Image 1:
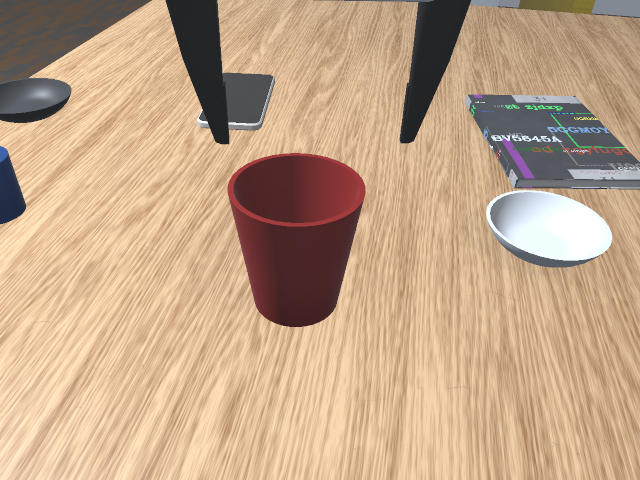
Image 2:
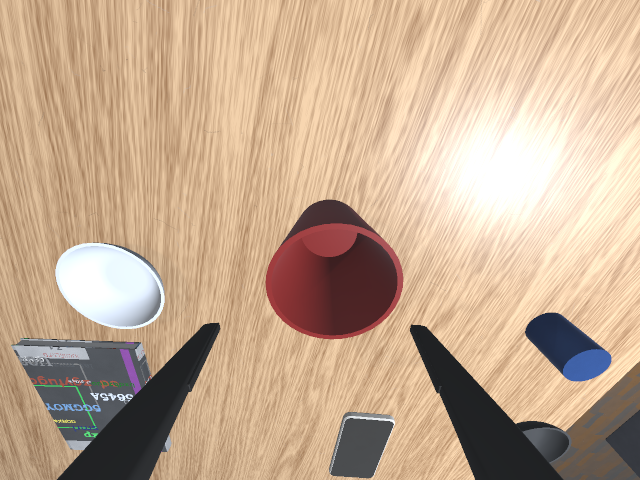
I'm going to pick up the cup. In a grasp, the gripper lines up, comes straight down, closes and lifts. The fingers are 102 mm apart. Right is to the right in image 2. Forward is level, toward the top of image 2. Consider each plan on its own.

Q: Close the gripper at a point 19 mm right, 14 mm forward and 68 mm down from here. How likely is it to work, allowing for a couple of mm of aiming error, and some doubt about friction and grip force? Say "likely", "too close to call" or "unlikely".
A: likely

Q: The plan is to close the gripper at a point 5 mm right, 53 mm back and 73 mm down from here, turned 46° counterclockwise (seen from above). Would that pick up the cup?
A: No.

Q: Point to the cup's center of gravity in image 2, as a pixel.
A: (330, 251)

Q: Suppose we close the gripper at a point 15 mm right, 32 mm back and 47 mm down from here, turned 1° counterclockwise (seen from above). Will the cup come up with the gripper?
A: No

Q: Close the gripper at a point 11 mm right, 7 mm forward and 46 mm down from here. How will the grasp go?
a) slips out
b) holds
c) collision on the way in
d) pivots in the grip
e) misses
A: b

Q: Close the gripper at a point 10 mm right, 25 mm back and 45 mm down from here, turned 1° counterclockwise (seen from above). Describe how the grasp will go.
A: It slips out as the fingers close.

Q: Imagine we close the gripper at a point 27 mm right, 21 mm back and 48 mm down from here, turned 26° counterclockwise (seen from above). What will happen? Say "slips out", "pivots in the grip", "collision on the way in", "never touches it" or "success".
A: slips out

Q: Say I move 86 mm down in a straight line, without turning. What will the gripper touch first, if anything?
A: The cup

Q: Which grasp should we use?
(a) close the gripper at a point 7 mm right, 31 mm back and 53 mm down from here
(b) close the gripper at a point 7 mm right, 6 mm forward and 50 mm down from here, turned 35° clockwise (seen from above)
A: (b)
